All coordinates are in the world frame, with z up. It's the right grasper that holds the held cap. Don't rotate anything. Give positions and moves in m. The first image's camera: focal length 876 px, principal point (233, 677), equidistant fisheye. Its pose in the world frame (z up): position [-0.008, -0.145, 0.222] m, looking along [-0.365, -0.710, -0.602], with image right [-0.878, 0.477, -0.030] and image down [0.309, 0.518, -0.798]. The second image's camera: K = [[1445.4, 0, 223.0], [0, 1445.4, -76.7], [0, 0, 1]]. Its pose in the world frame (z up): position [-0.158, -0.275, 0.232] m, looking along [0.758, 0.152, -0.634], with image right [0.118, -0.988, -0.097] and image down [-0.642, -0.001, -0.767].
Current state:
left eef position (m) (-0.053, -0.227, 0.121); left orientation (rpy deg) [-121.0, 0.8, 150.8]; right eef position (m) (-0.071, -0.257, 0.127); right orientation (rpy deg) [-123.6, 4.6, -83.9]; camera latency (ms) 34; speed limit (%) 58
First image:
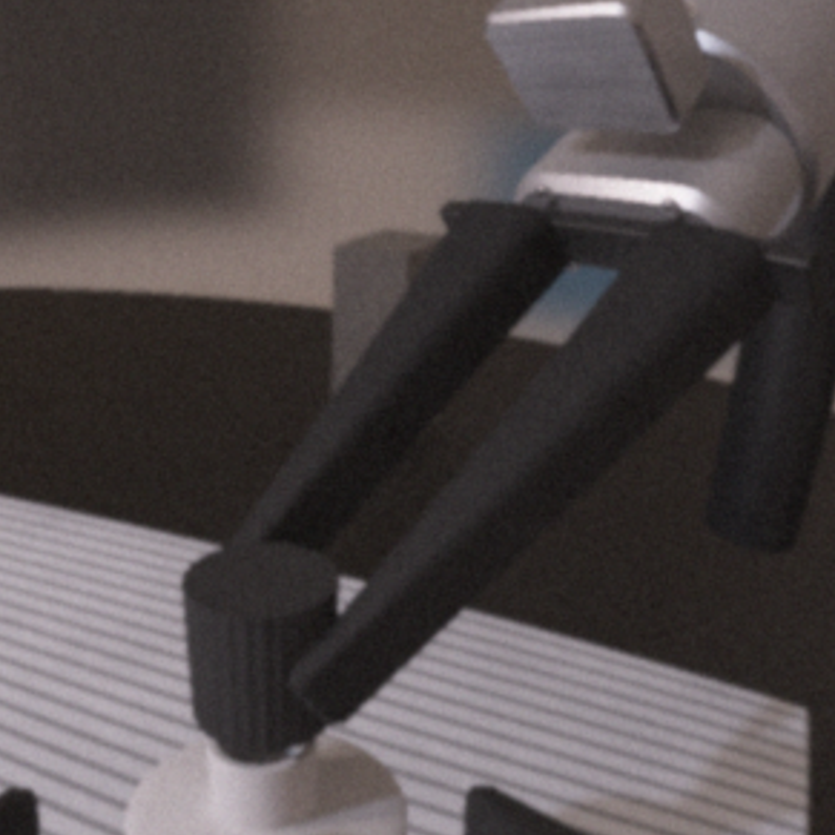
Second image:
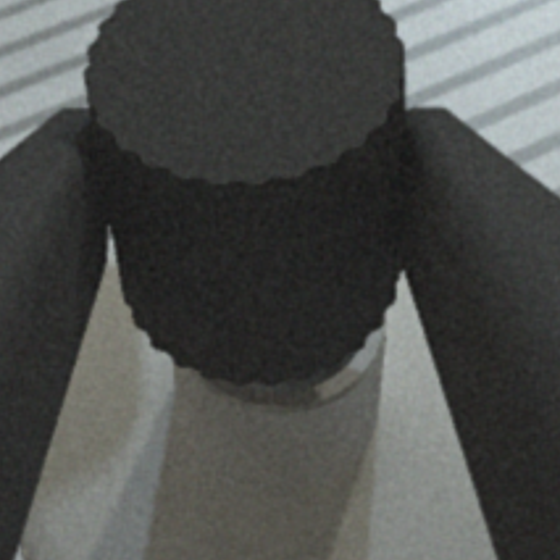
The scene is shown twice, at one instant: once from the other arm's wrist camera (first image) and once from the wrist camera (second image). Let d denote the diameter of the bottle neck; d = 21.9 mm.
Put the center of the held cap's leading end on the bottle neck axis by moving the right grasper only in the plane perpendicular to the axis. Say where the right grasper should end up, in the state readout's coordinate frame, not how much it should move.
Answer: (-0.071, -0.259, 0.127)
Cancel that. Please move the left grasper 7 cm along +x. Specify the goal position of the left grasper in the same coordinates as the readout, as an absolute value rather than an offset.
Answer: (0.017, -0.227, 0.121)
